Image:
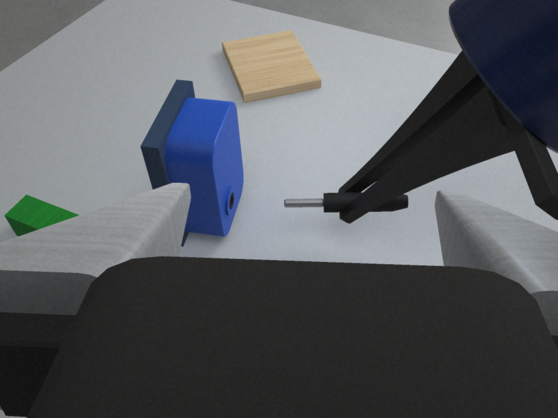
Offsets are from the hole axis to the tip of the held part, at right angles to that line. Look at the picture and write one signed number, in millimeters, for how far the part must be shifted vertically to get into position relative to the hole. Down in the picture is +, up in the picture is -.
+2 mm
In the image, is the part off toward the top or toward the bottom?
Top
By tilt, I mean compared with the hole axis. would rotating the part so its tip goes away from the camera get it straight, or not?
yes
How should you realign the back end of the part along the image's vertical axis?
Tilt it down
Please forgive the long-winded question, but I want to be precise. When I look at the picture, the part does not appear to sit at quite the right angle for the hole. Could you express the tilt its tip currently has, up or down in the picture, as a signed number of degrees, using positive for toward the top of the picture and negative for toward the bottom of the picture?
-8°
